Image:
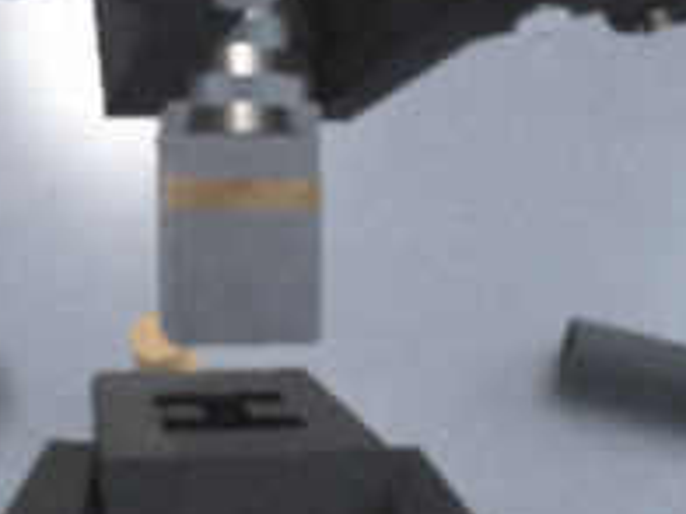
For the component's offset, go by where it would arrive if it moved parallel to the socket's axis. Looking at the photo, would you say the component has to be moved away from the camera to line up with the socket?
Yes
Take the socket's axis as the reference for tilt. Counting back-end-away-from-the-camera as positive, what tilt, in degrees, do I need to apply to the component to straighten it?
-6 degrees
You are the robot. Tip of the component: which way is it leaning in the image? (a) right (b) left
a
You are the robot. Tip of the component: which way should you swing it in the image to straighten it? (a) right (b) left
b
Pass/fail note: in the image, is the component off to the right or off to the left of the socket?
Off to the right
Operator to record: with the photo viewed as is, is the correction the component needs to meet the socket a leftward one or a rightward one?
Leftward
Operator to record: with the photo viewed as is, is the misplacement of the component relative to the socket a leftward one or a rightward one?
Rightward
